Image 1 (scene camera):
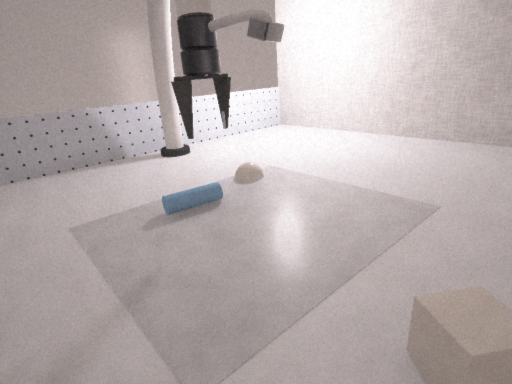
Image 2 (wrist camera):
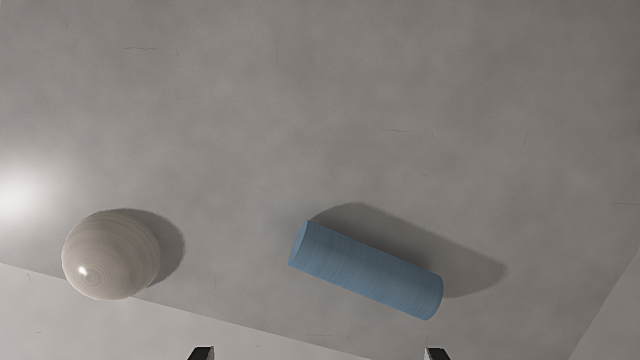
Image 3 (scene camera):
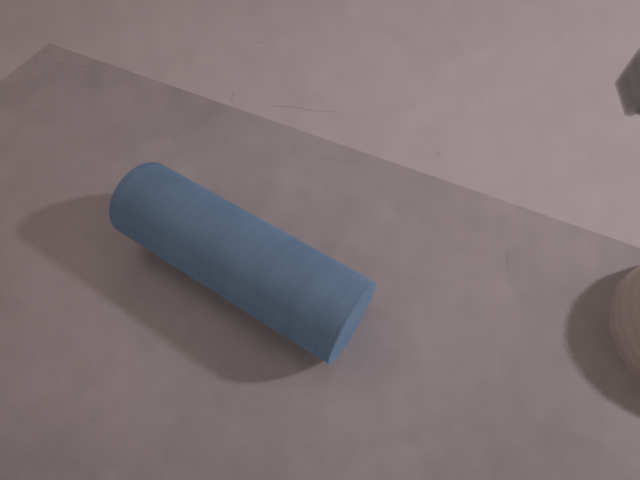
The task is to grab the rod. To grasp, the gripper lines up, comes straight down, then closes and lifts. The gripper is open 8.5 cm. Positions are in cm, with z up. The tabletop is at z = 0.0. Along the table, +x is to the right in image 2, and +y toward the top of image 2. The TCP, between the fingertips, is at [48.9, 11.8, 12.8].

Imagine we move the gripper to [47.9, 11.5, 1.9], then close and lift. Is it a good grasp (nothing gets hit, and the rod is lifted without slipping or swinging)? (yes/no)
no

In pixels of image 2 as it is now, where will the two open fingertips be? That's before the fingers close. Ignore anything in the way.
[240, 237] and [367, 238]

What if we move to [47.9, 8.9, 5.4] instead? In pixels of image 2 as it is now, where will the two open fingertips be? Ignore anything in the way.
[232, 302] and [372, 303]
